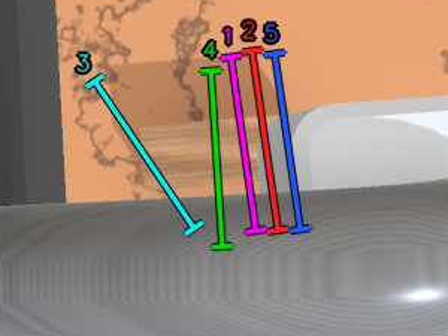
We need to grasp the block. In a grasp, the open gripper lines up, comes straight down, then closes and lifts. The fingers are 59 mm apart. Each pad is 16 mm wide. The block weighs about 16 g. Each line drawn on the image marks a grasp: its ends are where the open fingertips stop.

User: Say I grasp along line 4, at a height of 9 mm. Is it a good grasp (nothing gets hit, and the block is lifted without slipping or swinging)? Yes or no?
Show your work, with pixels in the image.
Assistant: Open fingertips: (210, 70) and (222, 246)
Way in: clear.
The fingers overlap it by 16 mm from their tips.
Width at the pads: 19 mm
Once gripped, the pads press on it head-on.
Weight: about 16 g
Center of mass: (221, 152), 2 mm horizontally from the middle of where it's gripped
The pads can hold that.
Answer: Yes
